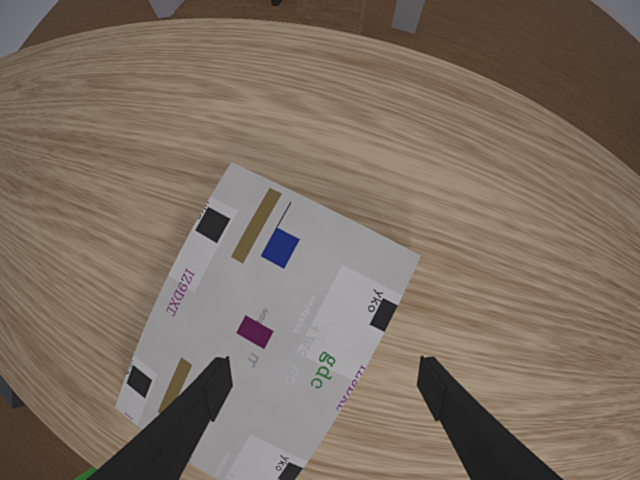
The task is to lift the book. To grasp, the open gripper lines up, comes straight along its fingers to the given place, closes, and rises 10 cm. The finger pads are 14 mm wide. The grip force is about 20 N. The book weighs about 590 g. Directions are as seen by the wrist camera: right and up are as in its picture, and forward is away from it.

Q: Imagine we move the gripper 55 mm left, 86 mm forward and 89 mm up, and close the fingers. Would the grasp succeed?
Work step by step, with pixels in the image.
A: Open fingertips: [191, 183] and [292, 178]
Their height above the table: 32 mm
Way in: clear.
Between the pads: nothing. They close 7 mm short of it.
Answer: No

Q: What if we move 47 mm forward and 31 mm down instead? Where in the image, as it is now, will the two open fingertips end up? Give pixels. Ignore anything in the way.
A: [259, 383] and [386, 383]

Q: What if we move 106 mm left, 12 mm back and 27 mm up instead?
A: [28, 288] and [127, 303]

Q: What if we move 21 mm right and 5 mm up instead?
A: [284, 363] and [467, 353]

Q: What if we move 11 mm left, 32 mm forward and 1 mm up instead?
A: [228, 339] and [375, 341]

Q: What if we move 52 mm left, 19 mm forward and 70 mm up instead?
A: [138, 197] and [283, 189]

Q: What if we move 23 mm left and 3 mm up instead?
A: [176, 359] and [358, 368]
